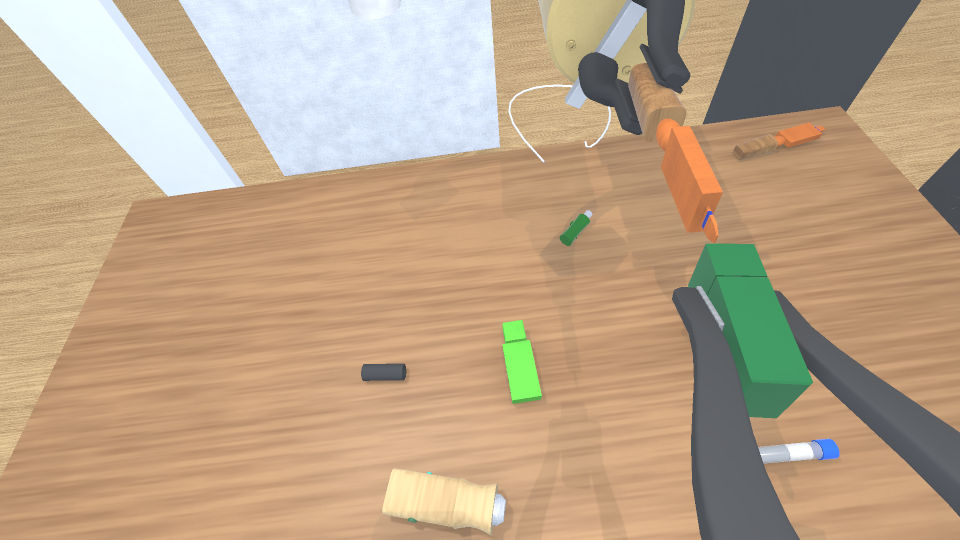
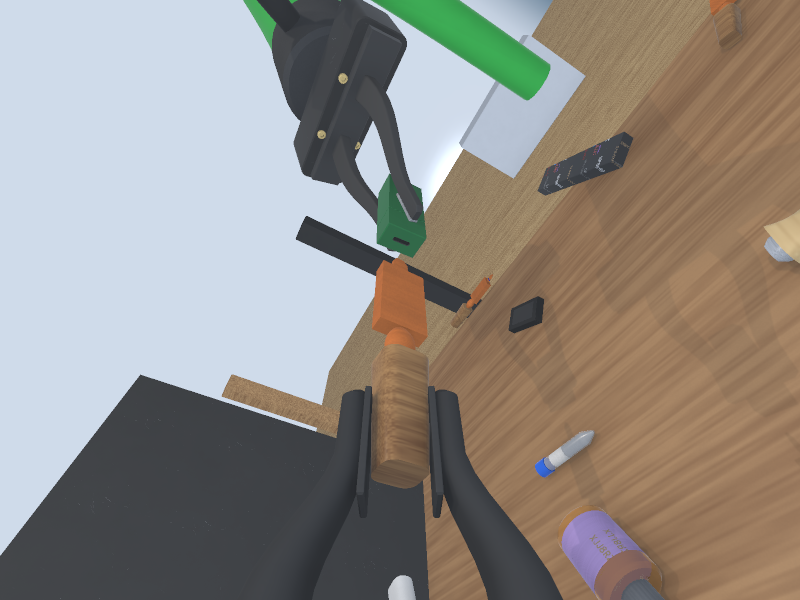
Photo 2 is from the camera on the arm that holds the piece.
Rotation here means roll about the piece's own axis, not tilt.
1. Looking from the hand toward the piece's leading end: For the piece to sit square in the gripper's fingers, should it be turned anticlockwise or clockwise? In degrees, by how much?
29.1 deg anticlockwise
